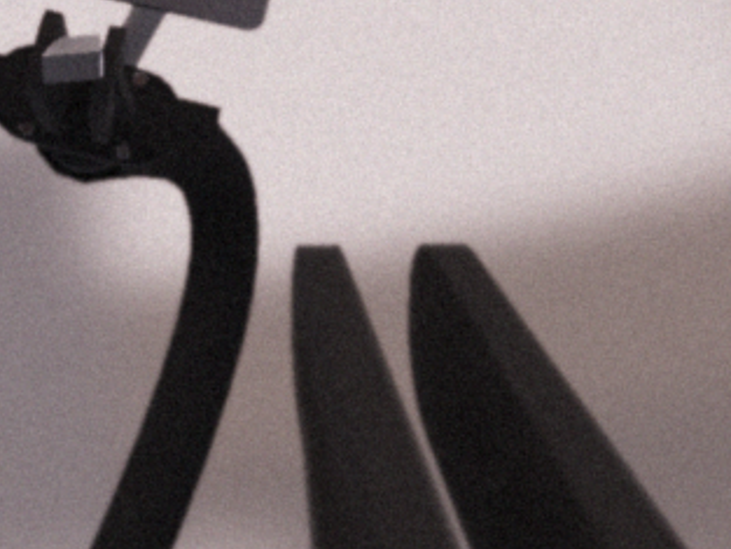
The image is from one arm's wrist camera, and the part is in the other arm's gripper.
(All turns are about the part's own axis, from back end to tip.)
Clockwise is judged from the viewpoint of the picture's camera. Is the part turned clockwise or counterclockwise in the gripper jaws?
counterclockwise
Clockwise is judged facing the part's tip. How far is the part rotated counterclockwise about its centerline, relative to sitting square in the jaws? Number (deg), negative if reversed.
+18.6
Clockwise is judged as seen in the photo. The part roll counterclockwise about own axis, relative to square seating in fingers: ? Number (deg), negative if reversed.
+18.6
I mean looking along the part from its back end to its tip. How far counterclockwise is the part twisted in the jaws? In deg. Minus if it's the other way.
-18.6
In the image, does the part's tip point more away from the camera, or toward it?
toward
